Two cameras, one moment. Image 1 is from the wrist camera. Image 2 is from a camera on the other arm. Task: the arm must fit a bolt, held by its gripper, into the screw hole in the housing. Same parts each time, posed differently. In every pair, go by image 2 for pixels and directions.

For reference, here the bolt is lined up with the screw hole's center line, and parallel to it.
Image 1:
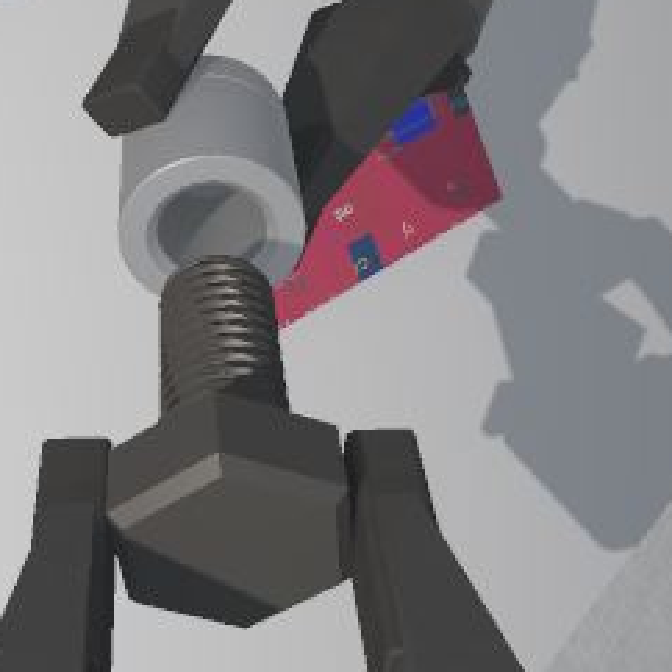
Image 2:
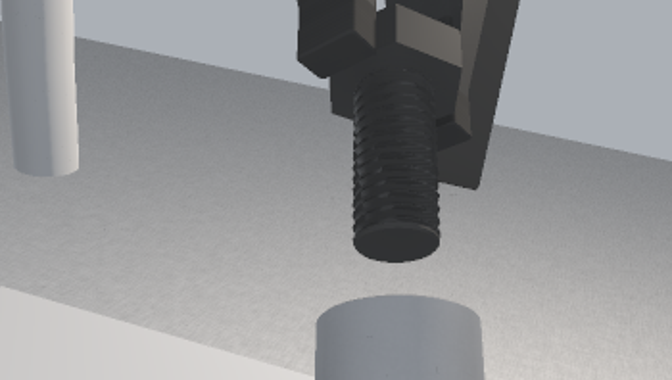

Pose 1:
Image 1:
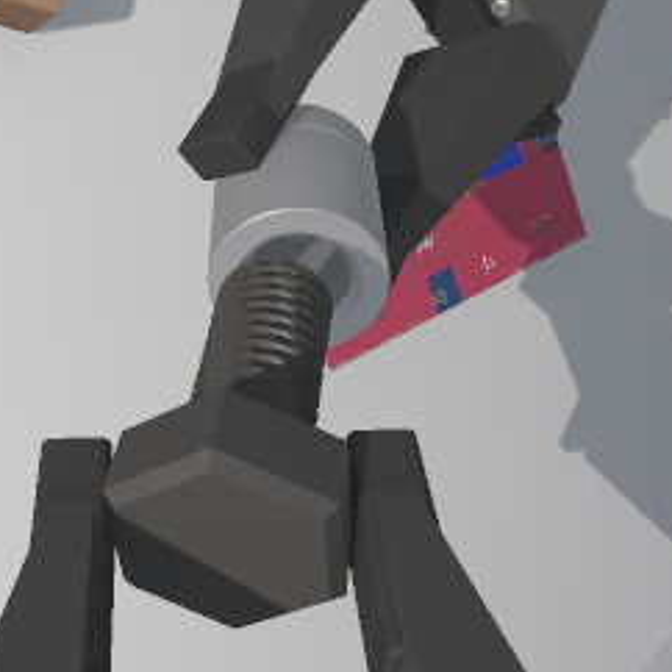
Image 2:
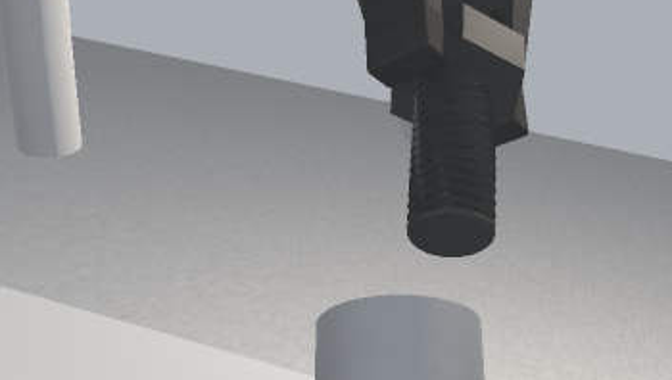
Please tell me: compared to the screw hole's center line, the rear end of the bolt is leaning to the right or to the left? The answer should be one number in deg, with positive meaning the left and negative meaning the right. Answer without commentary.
-4
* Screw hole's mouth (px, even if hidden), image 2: (398, 324)

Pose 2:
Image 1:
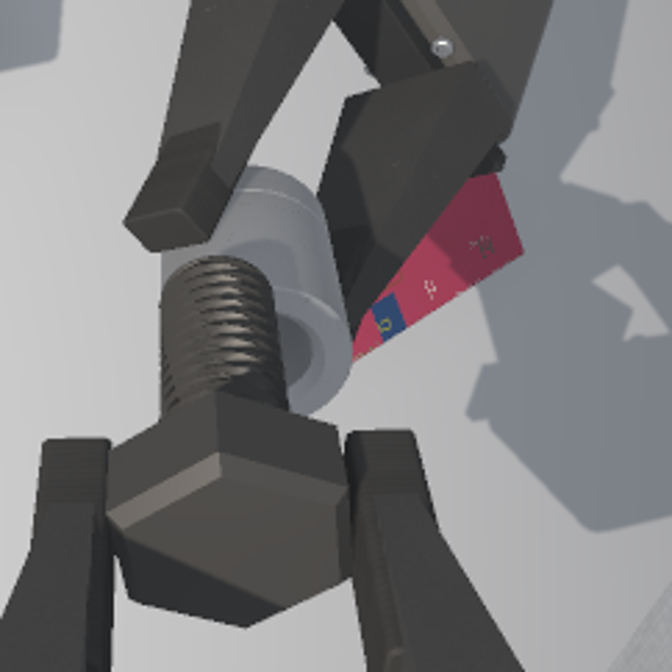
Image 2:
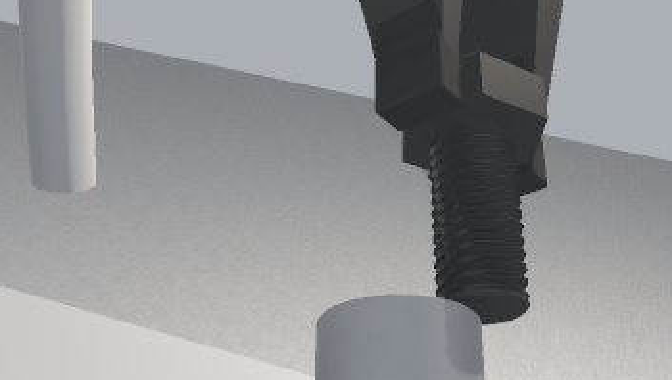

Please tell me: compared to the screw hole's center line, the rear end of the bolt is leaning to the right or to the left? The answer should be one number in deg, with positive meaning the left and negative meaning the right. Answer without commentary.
0
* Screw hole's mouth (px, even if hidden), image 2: (398, 324)

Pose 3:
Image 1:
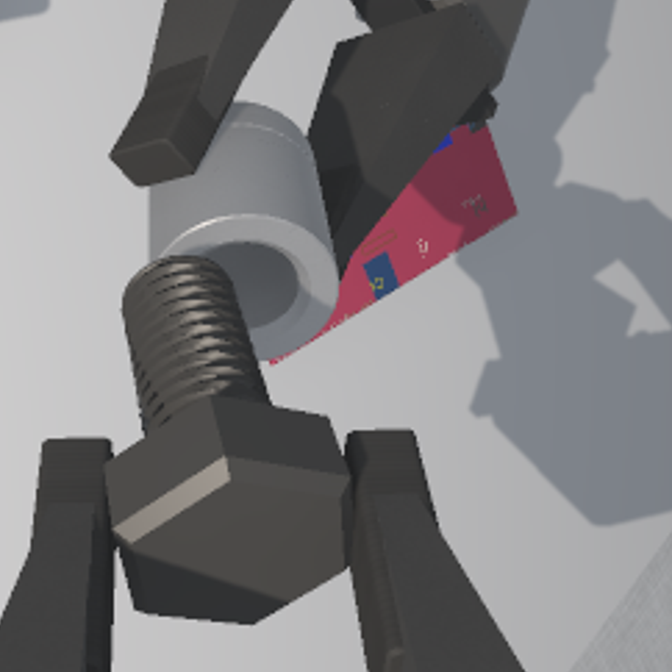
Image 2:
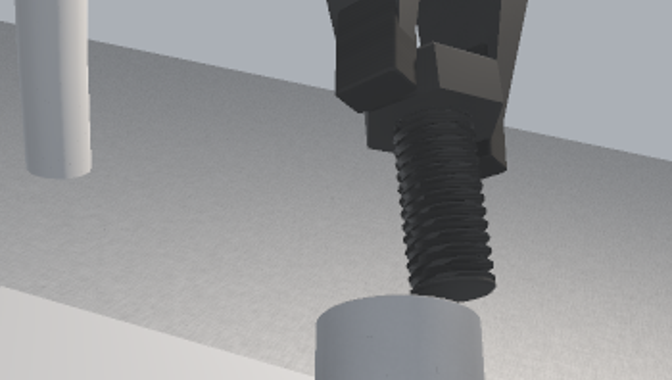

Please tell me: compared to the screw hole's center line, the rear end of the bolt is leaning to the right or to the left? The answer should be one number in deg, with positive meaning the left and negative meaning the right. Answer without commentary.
4
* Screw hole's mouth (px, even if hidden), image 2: (398, 324)

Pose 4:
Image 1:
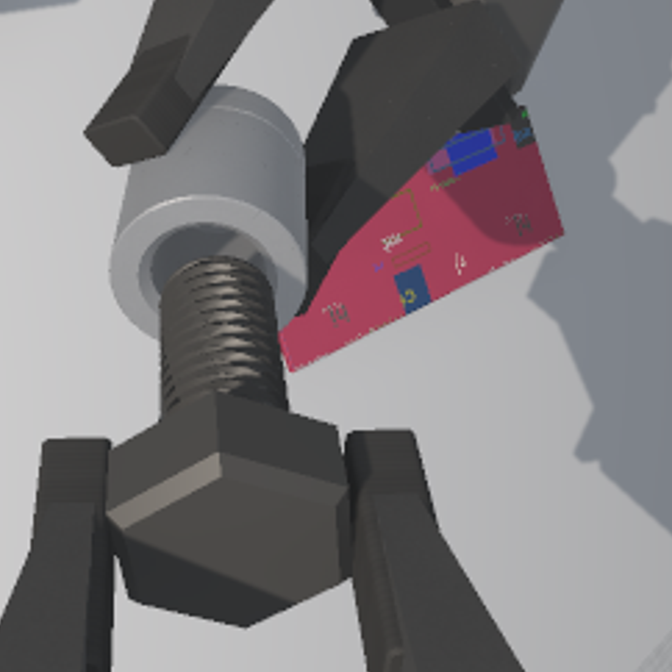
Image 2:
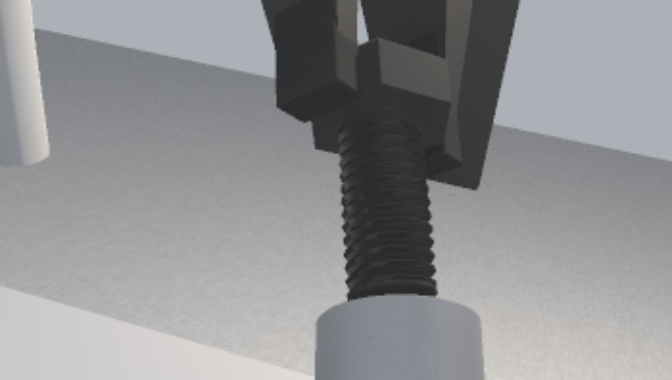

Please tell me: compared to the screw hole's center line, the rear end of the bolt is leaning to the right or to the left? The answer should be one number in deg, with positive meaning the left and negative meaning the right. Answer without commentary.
3
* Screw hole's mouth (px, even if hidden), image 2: (398, 324)

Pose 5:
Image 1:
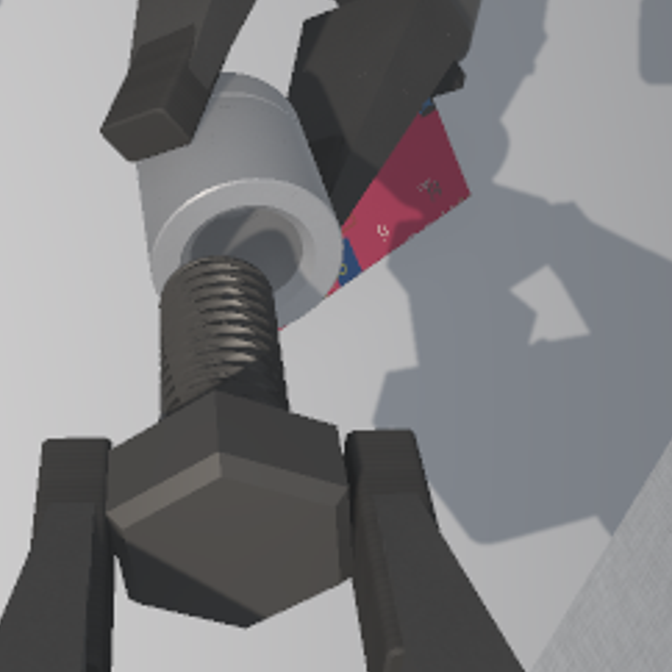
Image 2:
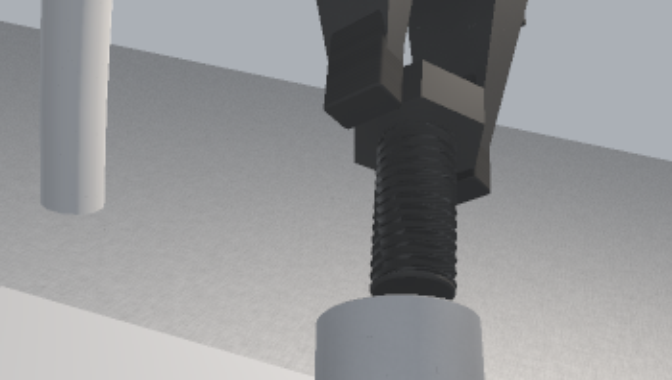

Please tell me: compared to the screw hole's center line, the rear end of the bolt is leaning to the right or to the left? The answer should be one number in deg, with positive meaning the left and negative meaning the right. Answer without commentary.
-3
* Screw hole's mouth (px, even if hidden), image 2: (398, 324)
